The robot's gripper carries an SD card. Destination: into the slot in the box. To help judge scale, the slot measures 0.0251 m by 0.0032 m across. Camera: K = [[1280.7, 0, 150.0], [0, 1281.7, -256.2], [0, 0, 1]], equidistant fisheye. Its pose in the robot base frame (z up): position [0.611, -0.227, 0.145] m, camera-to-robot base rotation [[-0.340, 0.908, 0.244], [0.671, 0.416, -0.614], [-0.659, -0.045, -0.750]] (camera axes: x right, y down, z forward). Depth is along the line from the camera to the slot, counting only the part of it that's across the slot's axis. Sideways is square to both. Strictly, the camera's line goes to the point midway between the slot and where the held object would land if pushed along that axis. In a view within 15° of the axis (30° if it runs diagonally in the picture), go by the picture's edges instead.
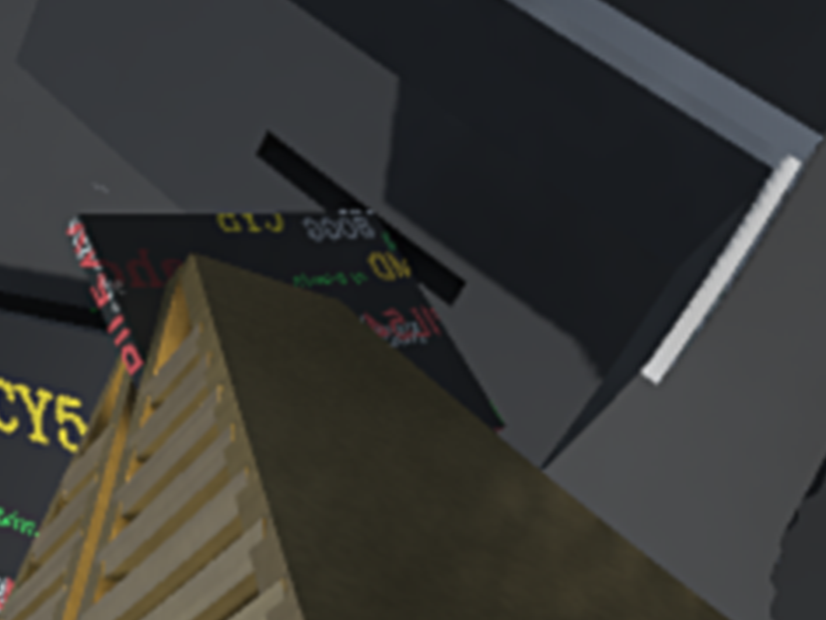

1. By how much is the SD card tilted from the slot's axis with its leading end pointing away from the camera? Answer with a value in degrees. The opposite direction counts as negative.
-4
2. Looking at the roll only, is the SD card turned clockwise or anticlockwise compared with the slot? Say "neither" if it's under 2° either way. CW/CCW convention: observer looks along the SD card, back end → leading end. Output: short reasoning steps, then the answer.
Across its leading end, its midline runs from (367, 217) to (499, 432)
Matched to the slot, that would run from (353, 236) to (517, 413)
So it's rolled about 12° clockwise
Final answer: clockwise
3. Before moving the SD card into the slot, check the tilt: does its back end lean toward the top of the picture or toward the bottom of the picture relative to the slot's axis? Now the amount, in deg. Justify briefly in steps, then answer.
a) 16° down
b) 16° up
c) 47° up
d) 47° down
Leading end at (431, 321)
30 mm back along its center line: (151, 351)
If it were straight, that would be at (213, 451)
The difference has a component of 116.6 px toward the top of the picture
At about 13.91 px/mm, that's 116.6 / 13.91 = 8.4 mm
Its back end leans asin(8.4 / 30) = 16° that way, so its leading end points toward the bottom of the picture
Final answer: b
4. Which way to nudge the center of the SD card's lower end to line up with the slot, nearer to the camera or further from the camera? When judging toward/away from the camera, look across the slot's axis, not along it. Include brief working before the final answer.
Leading end at (431, 321), slot at (356, 216)
Gap along the axis ≈ 5.9 mm
Pushed straight in, it lands at (462, 300)
Its miss has a component of 52.2 px nearer to the camera
Scale that way ≈ 9.01 px/mm
Offset = 52.2 / 9.01 = 5.8 mm
Final answer: further
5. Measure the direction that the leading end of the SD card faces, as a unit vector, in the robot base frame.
[0.06, 0.28, -0.96]
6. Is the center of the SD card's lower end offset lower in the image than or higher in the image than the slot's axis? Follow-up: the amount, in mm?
11.8 mm lower
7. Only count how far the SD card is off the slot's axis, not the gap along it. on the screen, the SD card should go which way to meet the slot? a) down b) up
b
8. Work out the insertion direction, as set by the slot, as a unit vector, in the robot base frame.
[0.00, 0.00, -1.00]
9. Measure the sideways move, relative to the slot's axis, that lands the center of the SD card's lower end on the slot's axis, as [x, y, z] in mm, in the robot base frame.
[-0.2, -13.1, 0.0]
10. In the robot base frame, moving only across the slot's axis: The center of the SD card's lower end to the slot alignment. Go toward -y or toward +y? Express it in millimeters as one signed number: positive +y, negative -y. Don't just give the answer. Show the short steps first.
Move toward the bottom of the picture ≈ -11.8 mm, along [0.46, 0.89, 0.00]
Move further from the camera ≈ 5.8 mm, along [0.89, -0.46, 0.00]
y: -11.8 × 0.89 + 5.8 × -0.46 = -13.2 mm
Final answer: -13.2
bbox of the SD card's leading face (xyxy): [361, 209, 507, 439]
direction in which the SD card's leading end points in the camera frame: [0.80, 0.22, 0.56]
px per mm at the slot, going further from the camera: 8.7
